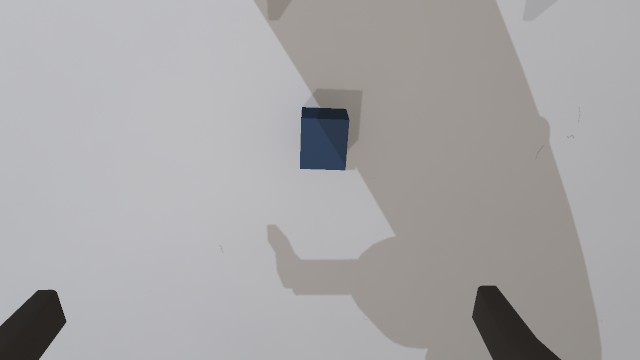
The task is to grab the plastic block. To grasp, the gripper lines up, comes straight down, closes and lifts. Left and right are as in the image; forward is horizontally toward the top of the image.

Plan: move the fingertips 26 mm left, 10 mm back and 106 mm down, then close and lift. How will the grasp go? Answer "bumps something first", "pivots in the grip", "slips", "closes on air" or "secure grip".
bumps something first

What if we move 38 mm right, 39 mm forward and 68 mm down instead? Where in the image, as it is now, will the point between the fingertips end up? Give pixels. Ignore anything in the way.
(392, 79)

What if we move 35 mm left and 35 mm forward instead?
(87, 173)

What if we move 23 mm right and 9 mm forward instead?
(369, 273)
